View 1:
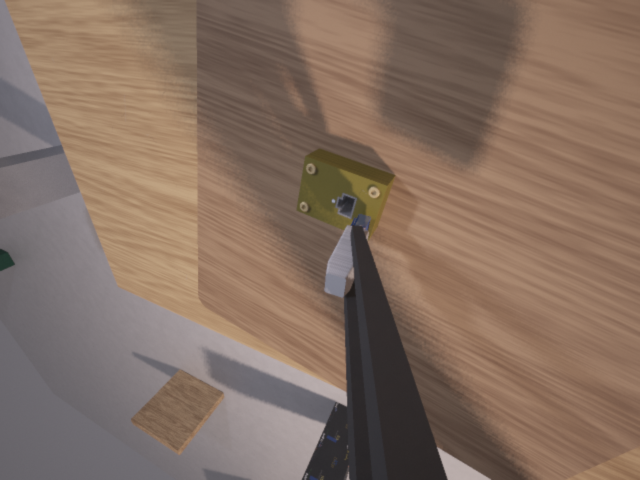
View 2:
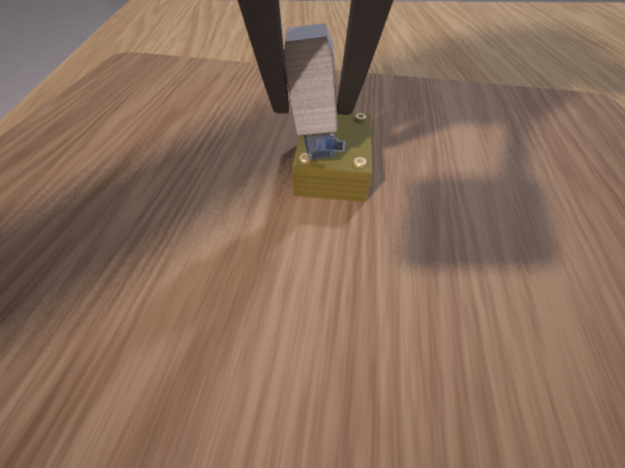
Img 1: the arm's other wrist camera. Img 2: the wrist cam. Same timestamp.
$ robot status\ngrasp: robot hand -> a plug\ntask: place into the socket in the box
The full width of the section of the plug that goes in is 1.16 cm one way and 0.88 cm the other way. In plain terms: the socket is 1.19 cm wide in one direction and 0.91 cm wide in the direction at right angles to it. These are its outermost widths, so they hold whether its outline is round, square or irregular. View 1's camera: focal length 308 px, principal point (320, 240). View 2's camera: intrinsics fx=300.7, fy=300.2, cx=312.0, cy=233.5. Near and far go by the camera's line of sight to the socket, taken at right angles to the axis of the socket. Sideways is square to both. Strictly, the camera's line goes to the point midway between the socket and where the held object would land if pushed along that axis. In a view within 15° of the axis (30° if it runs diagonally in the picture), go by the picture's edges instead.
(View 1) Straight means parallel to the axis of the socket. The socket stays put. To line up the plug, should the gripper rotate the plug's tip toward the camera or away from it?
Rotate the tip 5° away from the camera.

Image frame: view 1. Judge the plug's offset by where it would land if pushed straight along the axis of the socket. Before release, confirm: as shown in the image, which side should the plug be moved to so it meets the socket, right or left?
Left

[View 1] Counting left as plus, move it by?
13.5 mm

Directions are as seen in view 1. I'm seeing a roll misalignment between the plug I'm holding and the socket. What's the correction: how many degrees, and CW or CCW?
5° CW

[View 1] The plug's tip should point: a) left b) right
b

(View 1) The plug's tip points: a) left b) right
a
